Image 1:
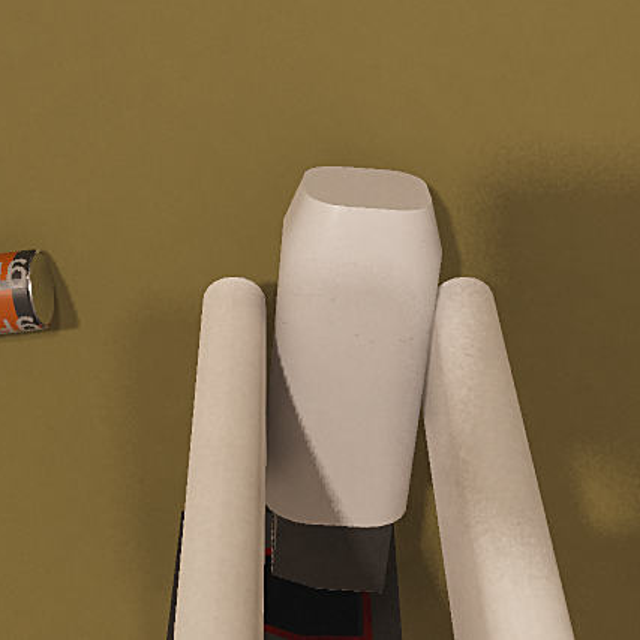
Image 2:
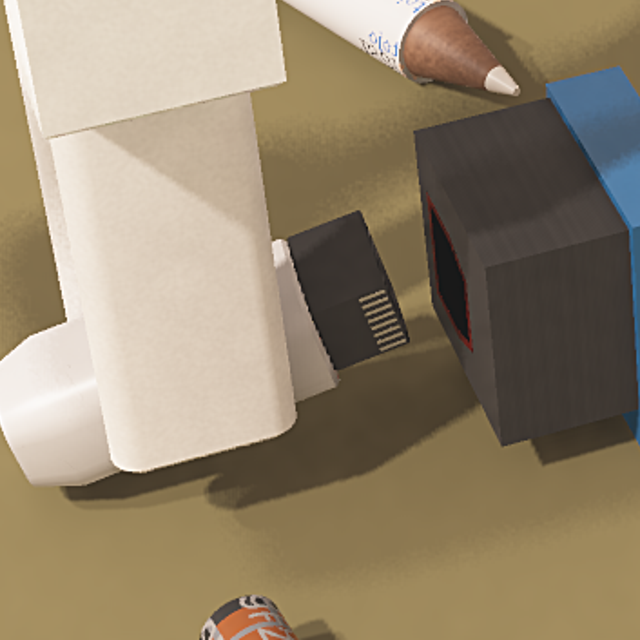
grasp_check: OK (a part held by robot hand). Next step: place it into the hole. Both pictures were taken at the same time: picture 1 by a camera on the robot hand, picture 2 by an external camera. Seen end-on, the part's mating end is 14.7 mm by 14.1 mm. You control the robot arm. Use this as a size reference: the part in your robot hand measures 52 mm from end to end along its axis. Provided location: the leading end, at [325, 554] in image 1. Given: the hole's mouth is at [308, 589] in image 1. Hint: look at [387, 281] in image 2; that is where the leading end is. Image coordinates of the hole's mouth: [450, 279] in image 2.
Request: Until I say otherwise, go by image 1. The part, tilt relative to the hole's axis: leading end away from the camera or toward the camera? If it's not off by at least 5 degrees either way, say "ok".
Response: toward

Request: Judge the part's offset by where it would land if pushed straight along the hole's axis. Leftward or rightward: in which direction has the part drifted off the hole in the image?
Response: Rightward

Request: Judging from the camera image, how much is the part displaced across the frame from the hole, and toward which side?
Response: 2.1 mm toward the right

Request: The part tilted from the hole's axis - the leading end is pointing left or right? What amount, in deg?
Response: left, 4 degrees

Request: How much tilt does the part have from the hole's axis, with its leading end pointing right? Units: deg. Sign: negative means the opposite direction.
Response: -4

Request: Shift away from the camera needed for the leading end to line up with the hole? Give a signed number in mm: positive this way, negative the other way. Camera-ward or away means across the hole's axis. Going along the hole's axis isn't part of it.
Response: 0.6

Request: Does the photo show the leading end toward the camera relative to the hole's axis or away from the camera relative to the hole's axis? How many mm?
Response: toward, 0.6 mm

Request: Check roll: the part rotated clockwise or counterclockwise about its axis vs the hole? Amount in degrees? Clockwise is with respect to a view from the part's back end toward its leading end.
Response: counterclockwise, 1 degree

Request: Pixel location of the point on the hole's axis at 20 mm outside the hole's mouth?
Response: [310, 486]

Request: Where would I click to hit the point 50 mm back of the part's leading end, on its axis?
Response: [365, 202]

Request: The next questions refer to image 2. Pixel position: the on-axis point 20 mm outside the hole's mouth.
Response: [303, 318]

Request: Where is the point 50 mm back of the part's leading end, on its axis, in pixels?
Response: [27, 422]

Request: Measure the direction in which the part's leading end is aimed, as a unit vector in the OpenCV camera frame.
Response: [0.93, -0.36, 0.06]

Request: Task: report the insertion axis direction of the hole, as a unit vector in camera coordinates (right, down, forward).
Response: [0.94, -0.23, 0.25]

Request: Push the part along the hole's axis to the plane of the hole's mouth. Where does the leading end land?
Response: [445, 266]

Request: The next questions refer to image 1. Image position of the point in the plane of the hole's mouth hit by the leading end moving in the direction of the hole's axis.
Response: [323, 593]
